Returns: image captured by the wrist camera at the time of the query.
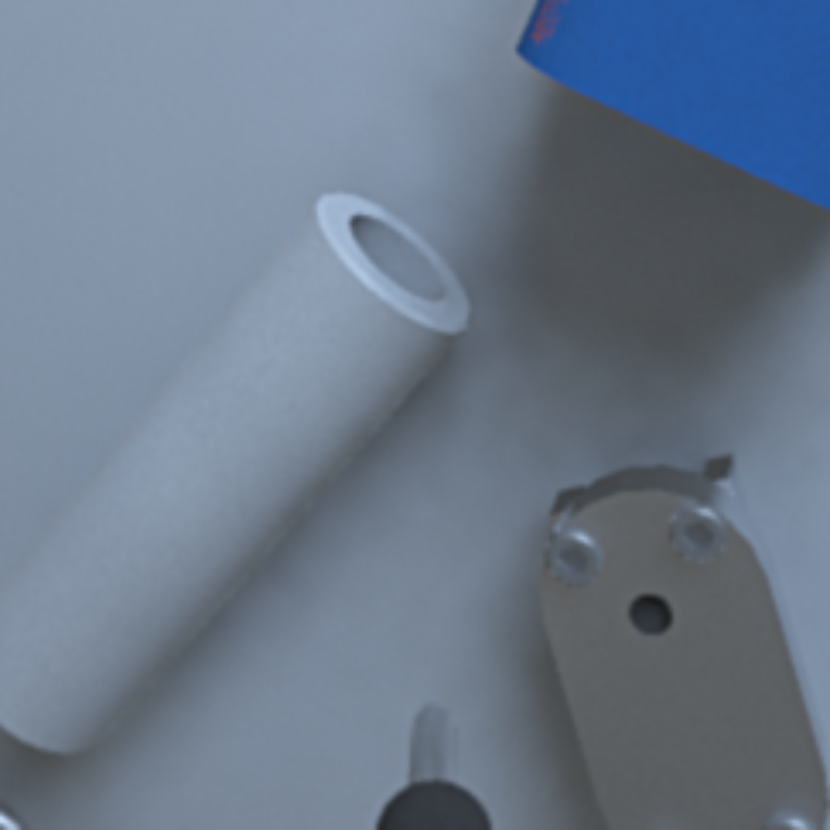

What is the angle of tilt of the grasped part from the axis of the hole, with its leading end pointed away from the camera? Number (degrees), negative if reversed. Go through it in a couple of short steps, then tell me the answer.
If it were straight, the grasped part would be seen about 32° from end-on
It's seen about 24° from end-on
Its tail end leans 32 - 24 = 8° towards the camera, so its leading end points away from the camera
So: 8

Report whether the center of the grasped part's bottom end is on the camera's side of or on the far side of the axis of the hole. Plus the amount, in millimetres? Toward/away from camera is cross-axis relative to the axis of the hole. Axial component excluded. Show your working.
Leading end at (433, 699), hole at (650, 614)
Gap along the axis ≈ 33.9 mm
Pushed straight in, it lands at (505, 535)
Its miss has a component of 23.0 px towards the camera
Scale that way ≈ 8.83 px/mm
Offset = 23.0 / 8.83 = 2.6 mm
So: camera's side, 2.6 mm

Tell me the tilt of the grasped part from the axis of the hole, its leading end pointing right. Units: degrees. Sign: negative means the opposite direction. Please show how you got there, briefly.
Leading end at (433, 699)
10 mm back along its center line: (433, 755)
If it were straight, that would be at (405, 765)
The difference has a component of 24.4 px right
At about 12.67 px/mm, that's 24.4 / 12.67 = 1.9 mm
Its tail end leans asin(1.9 / 10) = 11° that way, so its leading end points left
So: -11

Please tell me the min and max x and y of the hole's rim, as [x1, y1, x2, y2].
[628, 593, 672, 635]

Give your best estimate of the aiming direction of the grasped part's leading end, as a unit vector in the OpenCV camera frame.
[0.00, 0.00, 1.00]

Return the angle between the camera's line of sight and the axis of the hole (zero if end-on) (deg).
27°

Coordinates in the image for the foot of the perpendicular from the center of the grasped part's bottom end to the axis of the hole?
(614, 802)
